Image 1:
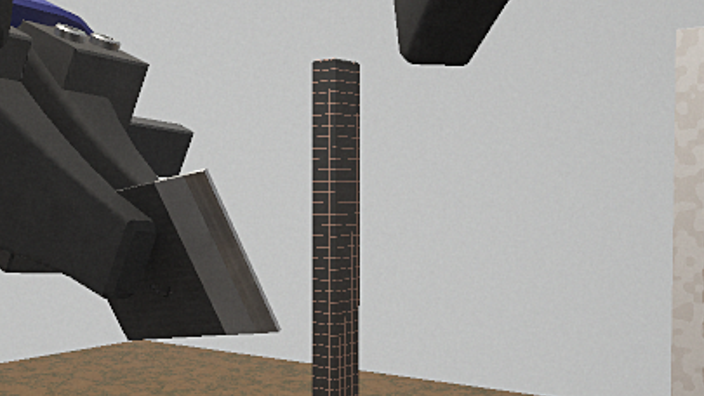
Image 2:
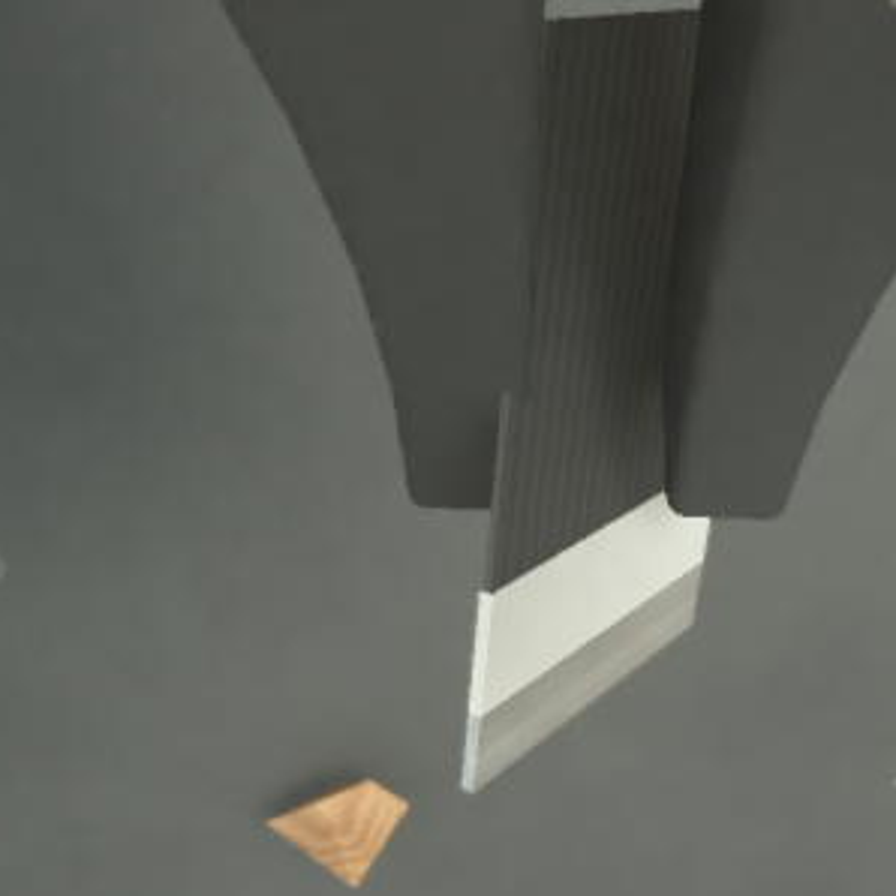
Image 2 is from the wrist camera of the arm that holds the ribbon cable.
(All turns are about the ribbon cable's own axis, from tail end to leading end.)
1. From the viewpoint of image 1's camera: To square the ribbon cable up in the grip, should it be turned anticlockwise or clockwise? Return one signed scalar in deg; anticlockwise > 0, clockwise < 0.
-29
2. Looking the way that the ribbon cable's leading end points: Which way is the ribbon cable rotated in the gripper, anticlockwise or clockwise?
Clockwise
